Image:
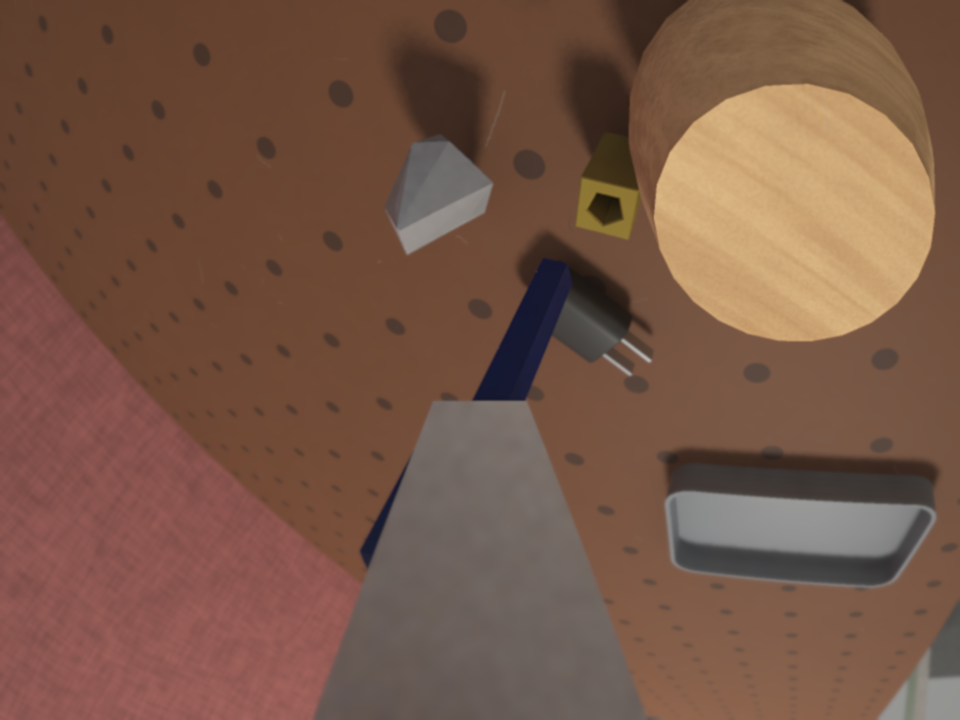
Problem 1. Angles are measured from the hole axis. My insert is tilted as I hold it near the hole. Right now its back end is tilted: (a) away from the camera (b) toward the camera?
b
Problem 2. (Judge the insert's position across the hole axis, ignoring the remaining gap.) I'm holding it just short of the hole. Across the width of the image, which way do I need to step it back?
To the right.
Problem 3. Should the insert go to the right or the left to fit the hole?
It should go to the right.
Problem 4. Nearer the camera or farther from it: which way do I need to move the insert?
Farther from it.
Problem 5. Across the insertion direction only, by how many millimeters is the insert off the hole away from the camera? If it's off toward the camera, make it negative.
-1 mm
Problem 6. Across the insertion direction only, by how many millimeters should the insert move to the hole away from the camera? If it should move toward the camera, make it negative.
+1 mm
